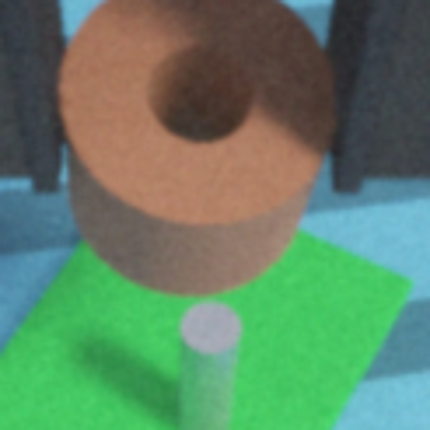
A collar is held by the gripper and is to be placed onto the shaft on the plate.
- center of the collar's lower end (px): (186, 186)
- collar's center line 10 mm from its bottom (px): (196, 121)
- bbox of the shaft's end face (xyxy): [180, 302, 241, 353]
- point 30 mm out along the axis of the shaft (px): (225, 139)

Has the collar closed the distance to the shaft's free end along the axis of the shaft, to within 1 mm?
no
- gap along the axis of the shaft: 26.3 mm
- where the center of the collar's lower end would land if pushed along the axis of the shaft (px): (182, 342)
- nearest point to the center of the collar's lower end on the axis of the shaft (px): (223, 168)
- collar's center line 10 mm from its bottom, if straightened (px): (189, 102)

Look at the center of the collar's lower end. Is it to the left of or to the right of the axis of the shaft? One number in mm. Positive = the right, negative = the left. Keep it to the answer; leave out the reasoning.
-3.4

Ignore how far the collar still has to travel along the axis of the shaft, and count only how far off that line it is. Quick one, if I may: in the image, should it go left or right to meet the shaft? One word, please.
right

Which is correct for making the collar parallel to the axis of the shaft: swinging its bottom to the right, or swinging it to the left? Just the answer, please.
right

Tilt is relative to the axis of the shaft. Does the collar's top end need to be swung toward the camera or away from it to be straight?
The top end needs to be swung away from the camera.

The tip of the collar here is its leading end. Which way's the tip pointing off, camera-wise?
Away from the camera.

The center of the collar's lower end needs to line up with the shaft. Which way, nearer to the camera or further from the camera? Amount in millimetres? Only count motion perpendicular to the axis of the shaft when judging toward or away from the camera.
2.3 mm further

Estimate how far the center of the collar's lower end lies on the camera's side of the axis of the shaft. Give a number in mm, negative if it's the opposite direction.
2.3
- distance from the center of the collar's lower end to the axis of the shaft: 4.2 mm
